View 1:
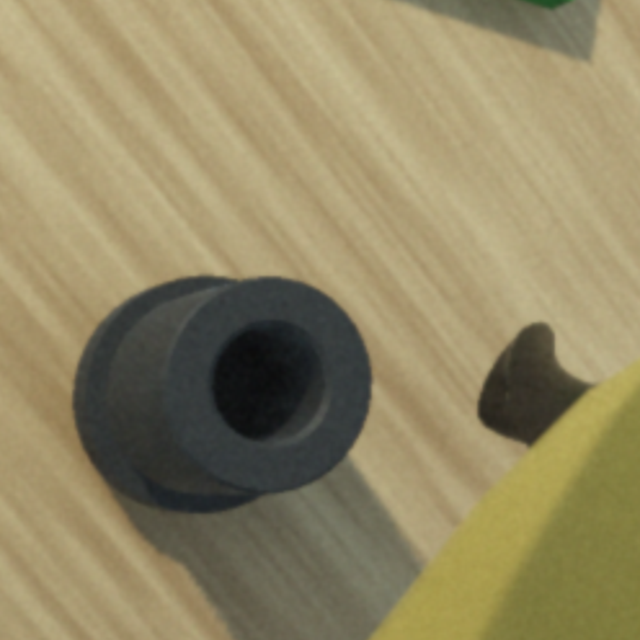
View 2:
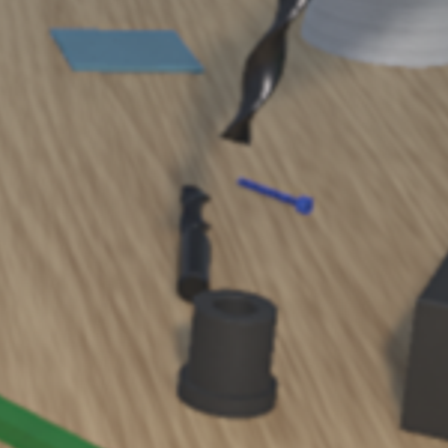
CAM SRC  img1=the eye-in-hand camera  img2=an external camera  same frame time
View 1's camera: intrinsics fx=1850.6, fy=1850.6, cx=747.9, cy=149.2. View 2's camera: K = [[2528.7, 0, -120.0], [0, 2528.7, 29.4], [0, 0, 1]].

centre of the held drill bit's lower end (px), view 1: [516, 375]
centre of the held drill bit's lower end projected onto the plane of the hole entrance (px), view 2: [218, 296]
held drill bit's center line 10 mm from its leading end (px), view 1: [551, 396]
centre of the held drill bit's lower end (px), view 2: [234, 140]
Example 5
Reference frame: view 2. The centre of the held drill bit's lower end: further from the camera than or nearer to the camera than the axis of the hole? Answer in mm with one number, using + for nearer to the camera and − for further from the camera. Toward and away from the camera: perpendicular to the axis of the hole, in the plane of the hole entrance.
-3.9
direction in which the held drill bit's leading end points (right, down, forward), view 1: [-0.38, -0.05, 0.92]
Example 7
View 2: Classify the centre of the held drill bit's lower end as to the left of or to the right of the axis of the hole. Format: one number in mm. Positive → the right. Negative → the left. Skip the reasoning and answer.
-4.4
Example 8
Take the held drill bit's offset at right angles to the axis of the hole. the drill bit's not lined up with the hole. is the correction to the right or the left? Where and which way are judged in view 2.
to the right
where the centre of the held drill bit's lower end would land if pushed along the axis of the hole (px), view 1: [327, 397]
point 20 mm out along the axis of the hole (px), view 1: [349, 372]
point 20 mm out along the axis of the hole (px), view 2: [243, 229]
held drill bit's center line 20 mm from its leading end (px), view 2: [264, 66]
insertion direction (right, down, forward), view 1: [-0.55, 0.15, 0.82]
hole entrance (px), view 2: [235, 304]
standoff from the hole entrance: 41.3 mm
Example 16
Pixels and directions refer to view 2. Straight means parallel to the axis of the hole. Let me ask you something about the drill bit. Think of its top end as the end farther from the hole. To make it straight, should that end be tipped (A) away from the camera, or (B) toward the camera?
B
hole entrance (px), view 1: [271, 383]
